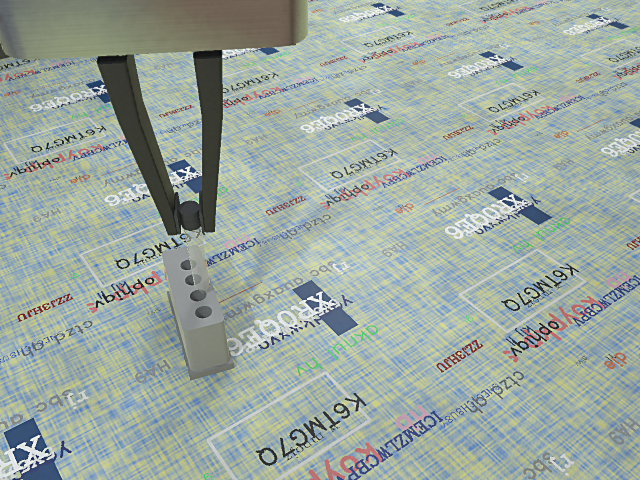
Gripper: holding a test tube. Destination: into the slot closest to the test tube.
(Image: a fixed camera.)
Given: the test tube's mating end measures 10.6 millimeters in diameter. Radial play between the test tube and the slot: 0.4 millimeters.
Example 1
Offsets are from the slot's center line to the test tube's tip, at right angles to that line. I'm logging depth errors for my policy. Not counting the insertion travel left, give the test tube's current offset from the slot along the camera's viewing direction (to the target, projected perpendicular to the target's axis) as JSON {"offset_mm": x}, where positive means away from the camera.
{"offset_mm": 1.6}
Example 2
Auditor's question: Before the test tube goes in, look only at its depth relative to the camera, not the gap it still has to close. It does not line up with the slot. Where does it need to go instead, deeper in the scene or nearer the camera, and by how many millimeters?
Nearer the camera, 1.6 mm
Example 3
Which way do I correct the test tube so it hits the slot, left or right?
left
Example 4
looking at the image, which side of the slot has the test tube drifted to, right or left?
right
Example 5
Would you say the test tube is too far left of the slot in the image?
No
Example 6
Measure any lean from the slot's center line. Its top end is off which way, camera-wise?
Toward the camera.
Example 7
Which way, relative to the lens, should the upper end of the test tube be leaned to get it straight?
Away from the lens
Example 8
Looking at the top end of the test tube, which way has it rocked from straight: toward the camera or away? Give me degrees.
Toward the camera, 5.5°
